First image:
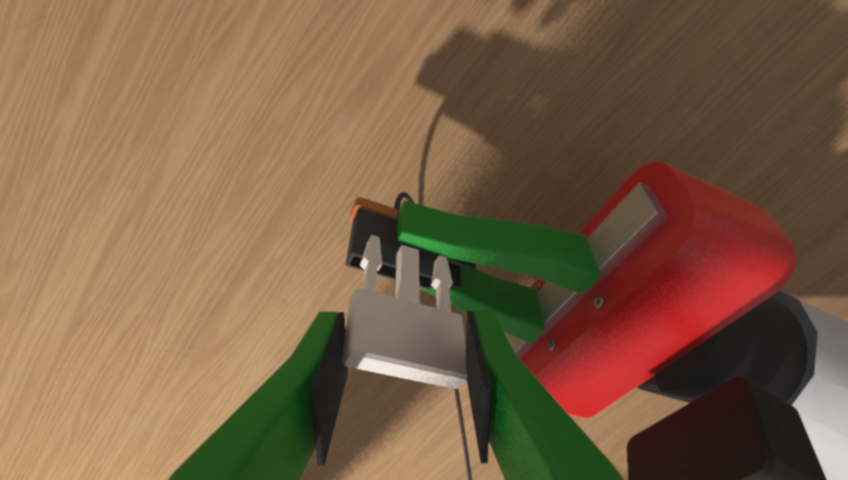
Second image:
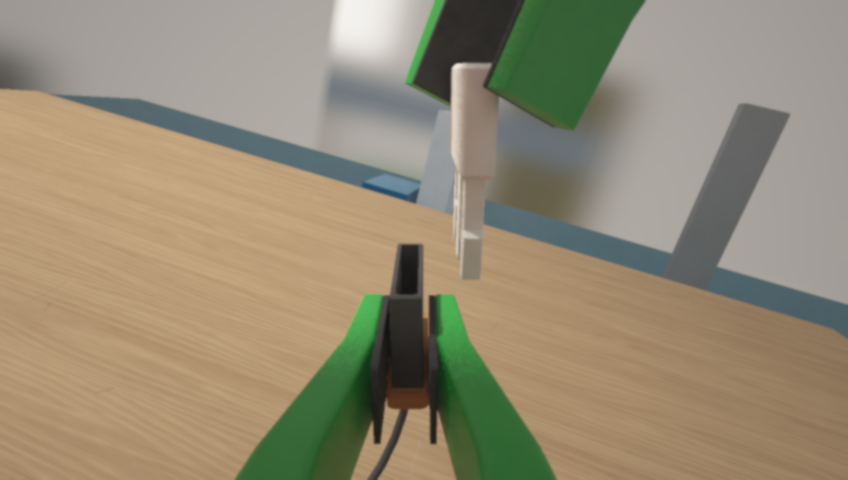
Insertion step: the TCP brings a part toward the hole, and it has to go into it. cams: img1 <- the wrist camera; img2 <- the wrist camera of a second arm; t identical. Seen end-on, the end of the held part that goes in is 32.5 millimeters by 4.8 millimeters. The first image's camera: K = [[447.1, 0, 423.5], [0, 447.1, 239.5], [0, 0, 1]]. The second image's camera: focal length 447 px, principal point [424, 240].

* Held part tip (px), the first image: [407, 251]
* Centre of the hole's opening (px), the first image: [392, 272]
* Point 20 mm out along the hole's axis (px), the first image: [390, 313]
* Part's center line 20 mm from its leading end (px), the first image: [407, 293]
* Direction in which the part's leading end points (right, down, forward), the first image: [-0.02, -0.68, 0.74]
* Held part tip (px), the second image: [465, 256]
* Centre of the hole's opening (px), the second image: [408, 266]
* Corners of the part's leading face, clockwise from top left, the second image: [453, 237], [468, 237], [480, 279], [461, 279]
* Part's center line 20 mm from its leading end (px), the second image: [468, 184]
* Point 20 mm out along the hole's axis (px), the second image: [407, 196]
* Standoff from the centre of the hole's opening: 3.0 mm
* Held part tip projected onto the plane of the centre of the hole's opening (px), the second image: [465, 266]
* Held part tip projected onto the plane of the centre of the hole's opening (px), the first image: [407, 245]
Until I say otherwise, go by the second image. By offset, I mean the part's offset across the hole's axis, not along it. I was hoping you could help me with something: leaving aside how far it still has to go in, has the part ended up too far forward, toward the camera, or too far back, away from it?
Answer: back
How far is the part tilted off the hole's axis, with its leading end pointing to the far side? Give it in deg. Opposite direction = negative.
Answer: 0.5
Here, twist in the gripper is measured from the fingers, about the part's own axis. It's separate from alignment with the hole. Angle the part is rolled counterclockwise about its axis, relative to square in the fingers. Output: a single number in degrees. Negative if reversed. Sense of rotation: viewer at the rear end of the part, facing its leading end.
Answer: -23.6
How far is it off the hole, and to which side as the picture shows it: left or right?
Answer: 15.5 mm to the right
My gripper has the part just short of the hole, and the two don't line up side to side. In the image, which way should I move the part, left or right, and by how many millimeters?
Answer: Left, 15.5 mm
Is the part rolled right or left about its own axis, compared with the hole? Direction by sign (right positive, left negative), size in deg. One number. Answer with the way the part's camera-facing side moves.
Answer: 0.3
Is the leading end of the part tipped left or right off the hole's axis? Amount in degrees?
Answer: 0.2 degrees left
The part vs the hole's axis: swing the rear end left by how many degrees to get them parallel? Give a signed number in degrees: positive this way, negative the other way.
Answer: 0.2
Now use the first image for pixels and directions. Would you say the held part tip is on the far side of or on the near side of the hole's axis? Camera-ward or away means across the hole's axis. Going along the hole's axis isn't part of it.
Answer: Near side
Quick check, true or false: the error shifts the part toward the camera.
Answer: True
